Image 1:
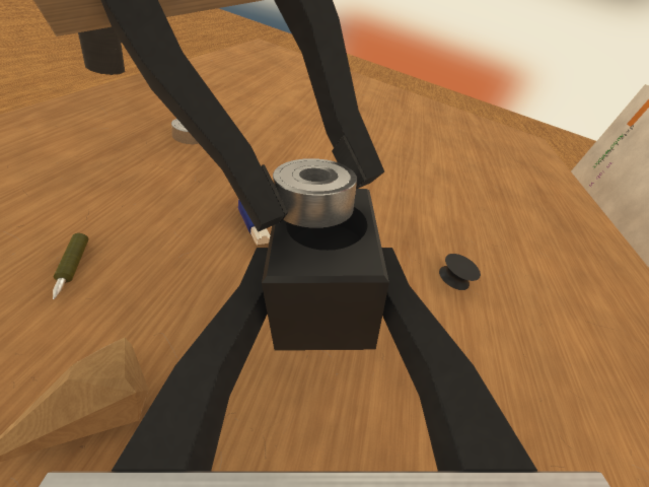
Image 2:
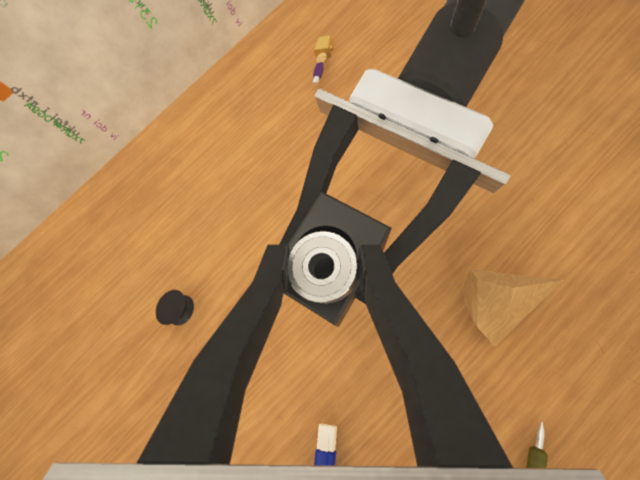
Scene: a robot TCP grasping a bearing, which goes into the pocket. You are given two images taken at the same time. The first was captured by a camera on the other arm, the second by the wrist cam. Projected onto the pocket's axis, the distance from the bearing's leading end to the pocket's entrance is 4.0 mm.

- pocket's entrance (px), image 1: (326, 222)
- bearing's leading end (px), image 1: (313, 205)
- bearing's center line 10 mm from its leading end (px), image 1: (314, 184)
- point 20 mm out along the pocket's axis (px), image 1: (327, 181)
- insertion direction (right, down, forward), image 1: [0.00, 0.75, 0.66]
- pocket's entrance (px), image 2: (324, 255)
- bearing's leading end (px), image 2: (326, 270)
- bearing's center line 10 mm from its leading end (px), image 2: (322, 267)
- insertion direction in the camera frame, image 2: [0.10, 0.27, 0.96]
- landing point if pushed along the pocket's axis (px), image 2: (326, 271)
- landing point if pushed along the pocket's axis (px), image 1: (314, 213)

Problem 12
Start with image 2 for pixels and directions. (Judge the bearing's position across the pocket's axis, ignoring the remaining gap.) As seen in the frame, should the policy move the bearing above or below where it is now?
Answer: Above

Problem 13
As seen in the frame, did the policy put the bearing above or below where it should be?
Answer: Below

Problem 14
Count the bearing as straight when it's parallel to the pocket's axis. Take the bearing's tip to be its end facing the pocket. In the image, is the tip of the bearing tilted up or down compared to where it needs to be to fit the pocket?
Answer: up

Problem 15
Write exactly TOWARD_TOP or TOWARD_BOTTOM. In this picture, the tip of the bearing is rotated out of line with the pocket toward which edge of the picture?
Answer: TOWARD_TOP

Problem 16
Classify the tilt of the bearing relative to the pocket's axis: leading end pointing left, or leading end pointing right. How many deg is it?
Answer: right, 5°

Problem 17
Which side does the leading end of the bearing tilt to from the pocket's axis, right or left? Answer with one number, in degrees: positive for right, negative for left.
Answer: +5
